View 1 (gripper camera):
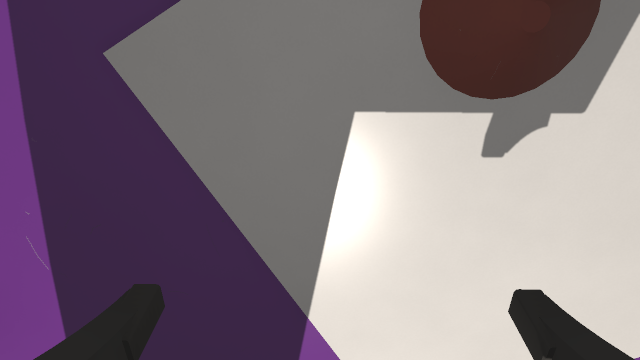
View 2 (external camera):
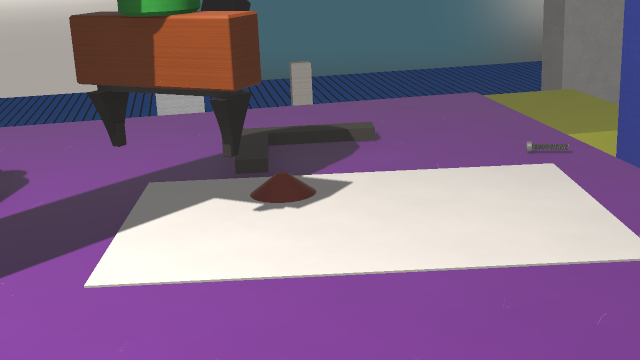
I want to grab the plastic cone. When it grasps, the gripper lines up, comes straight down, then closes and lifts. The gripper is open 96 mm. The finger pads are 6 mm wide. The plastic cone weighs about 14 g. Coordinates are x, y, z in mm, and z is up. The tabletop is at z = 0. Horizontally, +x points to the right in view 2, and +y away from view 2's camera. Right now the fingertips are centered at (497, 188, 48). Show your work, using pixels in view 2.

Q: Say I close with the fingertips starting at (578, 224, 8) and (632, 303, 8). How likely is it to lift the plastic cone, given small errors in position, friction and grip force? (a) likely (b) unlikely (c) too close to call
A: Open fingertips: (285, 184) and (348, 157)
Their height above the table: 8 mm
Way in: a finger hits the plastic cone at (284, 173).
Answer: b
